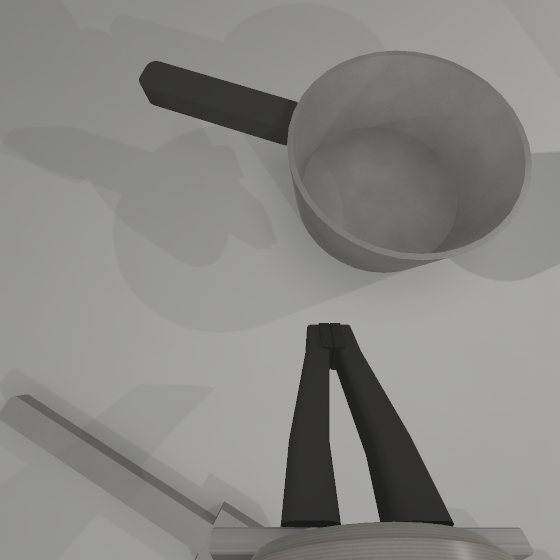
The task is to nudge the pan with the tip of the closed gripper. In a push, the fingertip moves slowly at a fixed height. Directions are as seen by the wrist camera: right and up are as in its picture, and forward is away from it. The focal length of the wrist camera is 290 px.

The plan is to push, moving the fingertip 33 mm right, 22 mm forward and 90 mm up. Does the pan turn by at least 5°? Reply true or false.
false

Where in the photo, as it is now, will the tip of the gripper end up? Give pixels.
(375, 180)
